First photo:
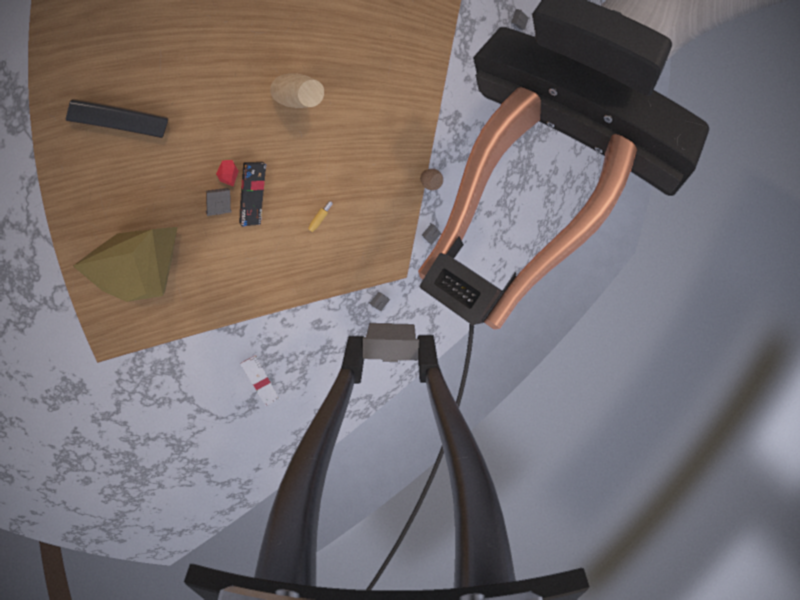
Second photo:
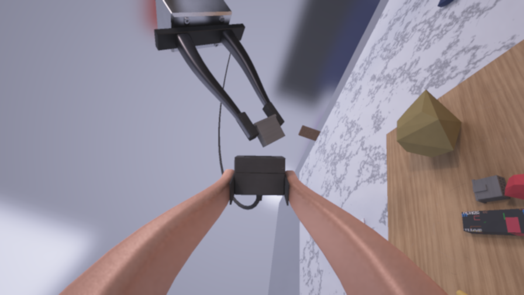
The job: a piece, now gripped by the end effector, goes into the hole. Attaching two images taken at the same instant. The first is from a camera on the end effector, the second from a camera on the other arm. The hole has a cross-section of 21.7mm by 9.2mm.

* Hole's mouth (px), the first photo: (457,288)
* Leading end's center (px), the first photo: (391,331)
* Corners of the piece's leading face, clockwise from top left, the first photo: (368,322), (414,323), (414,340), (368,339)
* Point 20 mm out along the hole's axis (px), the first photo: (444,285)
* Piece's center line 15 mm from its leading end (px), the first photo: (390,344)
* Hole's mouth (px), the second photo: (260,156)
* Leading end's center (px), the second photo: (274,141)
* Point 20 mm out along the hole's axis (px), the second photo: (260,127)
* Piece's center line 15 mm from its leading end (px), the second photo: (266,126)
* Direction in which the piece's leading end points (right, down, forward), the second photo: [0.47, 0.88, -0.01]
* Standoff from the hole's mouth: 10 mm
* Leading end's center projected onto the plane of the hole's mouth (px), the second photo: (274,154)
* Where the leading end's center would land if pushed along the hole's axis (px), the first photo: (400,330)
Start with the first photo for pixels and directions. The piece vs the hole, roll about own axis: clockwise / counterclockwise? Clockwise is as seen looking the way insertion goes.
Counterclockwise
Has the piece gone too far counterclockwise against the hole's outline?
Yes
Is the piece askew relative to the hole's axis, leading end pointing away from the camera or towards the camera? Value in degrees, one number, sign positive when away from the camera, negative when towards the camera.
23.1
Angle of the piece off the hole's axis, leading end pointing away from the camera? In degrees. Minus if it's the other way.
23.1
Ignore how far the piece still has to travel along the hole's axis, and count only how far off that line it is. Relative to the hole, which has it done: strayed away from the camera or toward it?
away
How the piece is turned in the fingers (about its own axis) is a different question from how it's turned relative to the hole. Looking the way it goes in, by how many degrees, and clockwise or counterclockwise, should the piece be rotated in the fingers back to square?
It should be rotated 2.9° counterclockwise back to square.
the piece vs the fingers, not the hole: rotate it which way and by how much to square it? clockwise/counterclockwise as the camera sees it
counterclockwise, 2.9°
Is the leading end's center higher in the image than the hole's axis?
No
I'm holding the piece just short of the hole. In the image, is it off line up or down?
down
